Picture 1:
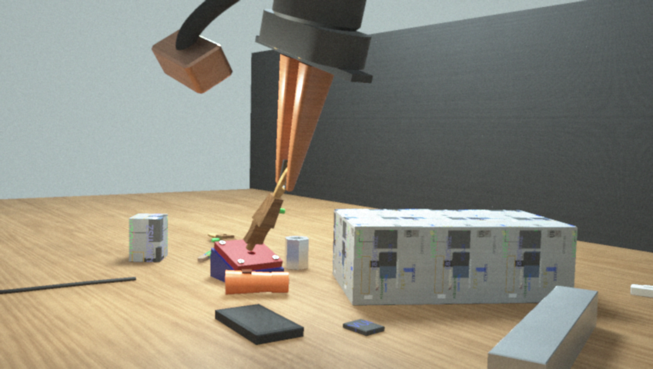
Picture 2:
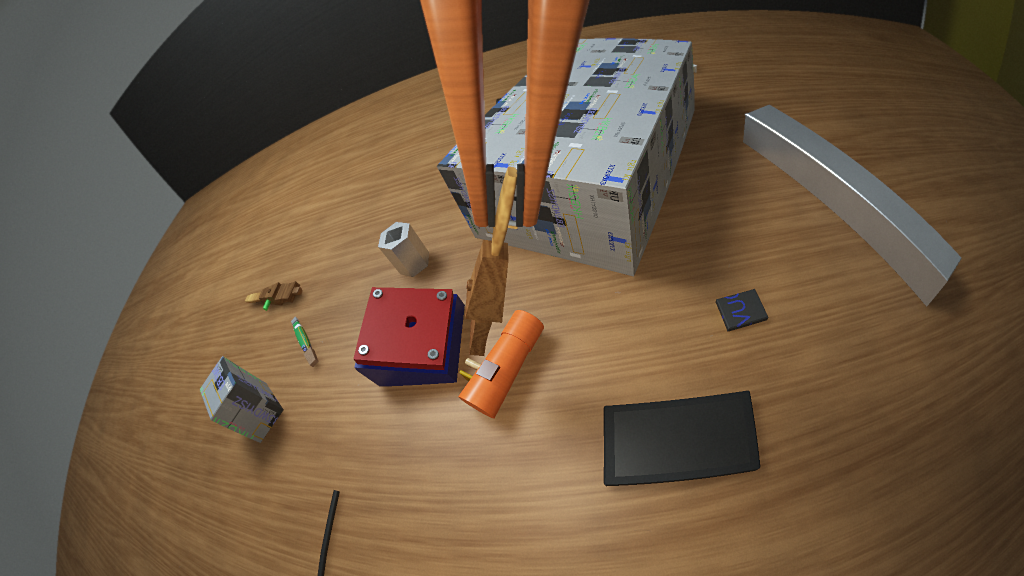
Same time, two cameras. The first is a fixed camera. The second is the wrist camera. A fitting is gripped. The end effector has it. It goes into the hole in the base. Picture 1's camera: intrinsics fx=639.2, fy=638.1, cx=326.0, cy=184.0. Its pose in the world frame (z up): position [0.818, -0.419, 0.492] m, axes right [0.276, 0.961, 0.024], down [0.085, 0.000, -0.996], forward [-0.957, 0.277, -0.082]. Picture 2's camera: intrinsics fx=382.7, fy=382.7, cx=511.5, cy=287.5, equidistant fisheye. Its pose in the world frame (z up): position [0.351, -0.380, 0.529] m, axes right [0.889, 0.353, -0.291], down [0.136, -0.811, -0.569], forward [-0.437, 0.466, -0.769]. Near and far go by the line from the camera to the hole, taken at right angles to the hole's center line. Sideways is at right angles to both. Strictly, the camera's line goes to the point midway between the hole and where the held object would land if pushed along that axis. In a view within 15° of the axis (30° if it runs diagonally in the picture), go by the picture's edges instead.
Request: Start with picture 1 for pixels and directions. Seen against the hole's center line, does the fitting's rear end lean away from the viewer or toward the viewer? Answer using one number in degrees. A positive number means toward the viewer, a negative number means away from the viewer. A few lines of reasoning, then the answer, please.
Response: If it were straight, the fitting would be seen about 65° from end-on
It's seen about 63° from end-on
Its rear end leans 65 - 63 = 2° toward the viewer, so its leading end points away from the viewer
=> 2

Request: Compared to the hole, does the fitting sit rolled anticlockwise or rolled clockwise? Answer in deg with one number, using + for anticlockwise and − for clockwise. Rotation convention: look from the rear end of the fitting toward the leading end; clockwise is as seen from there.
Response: 2

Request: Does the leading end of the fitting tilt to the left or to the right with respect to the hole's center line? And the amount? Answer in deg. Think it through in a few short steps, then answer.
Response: Leading end at (249, 248)
50 mm back along its center line: (273, 202)
If it were straight, that would be at (258, 196)
The difference has a component of 15.9 px to the right
At about 1.18 px/mm, that's 15.9 / 1.18 = 13.5 mm
Its rear end leans asin(13.5 / 50) = 16° that way, so its leading end points to the left
=> left, 16 degrees

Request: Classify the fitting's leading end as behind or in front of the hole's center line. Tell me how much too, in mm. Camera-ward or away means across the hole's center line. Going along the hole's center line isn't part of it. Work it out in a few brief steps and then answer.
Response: Picture 1: leading end at (249, 248), hole at (251, 252)
Picture 2: leading end at (475, 349), hole at (410, 321)
Let g be the gap along the axis, d the offset away from picture 1's camera, and s the offset to the right in picture 1
s ≈ -2.8 mm
In picture 1 it looks 3.0 mm out along the axis: 0.9 g + 0.43 d = 3.0
In picture 2 it looks 22.0 mm across the axis (right is positive): -0.48 d + 0.88 s = 22.0
Solving: g = 27.7 mm, d = -51.0 mm
=> in front, 51.0 mm

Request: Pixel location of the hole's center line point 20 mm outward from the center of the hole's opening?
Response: (254, 234)

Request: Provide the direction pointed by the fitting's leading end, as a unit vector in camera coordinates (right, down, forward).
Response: [-0.46, 0.83, 0.32]

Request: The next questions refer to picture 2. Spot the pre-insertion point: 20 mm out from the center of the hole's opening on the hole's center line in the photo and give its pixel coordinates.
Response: (401, 301)

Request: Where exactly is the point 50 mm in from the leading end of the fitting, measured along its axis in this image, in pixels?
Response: (492, 262)

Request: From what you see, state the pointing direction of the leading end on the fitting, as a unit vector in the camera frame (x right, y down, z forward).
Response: [-0.19, 0.73, 0.66]

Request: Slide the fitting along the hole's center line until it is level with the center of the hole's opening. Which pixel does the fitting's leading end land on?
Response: (479, 373)

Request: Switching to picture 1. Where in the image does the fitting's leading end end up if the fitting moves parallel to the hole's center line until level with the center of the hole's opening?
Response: (244, 276)
